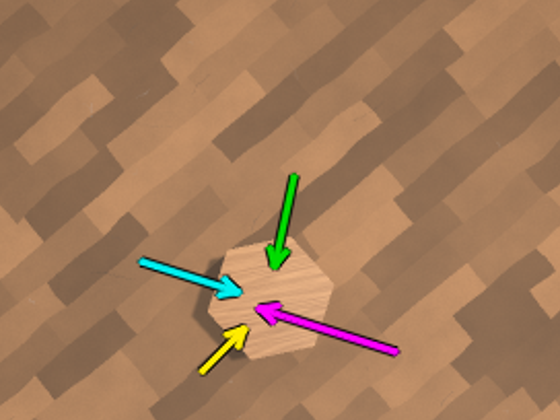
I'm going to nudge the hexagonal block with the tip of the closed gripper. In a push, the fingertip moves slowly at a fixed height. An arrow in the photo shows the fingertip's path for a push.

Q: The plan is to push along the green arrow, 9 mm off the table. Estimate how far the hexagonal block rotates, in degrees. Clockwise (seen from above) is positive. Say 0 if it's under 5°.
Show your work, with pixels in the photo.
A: The push goes from (294, 176) to (274, 265).
In the photo, it goes mostly down.
The center of mass is at (268, 300).
The push's line passes through the center of mass.
Pushing down, through the center of mass, slides it with almost no turn.
Answer: 0
